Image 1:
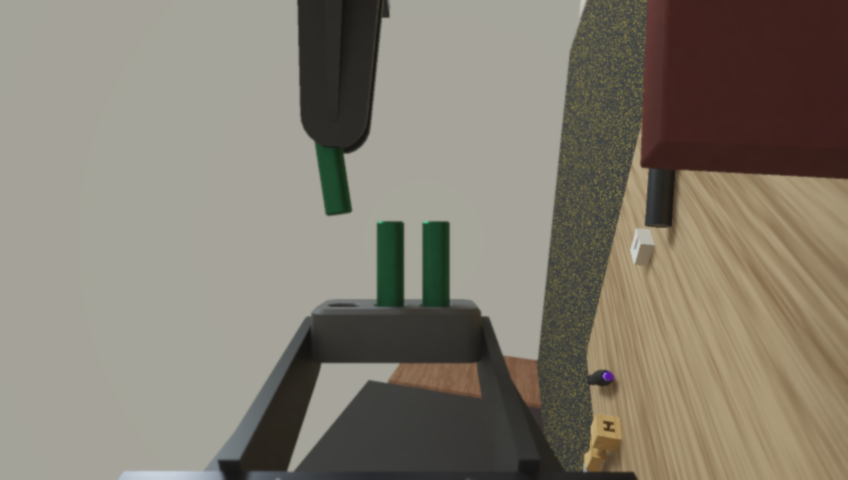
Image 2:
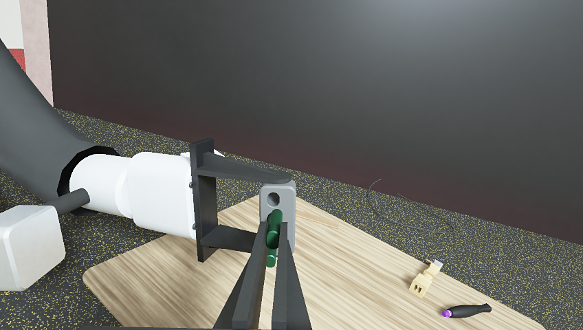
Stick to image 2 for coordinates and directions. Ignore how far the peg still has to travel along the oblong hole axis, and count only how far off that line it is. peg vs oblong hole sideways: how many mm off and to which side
3.6 mm, right
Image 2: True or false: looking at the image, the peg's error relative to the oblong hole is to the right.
True
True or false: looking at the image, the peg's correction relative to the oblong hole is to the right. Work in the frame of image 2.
False
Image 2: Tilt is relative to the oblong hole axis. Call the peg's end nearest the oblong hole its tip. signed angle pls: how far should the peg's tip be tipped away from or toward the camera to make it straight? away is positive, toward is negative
-9°
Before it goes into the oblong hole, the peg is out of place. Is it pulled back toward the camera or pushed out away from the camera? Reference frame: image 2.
Pulled back
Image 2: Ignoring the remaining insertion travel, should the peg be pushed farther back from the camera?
Yes.
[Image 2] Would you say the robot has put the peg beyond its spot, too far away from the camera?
No
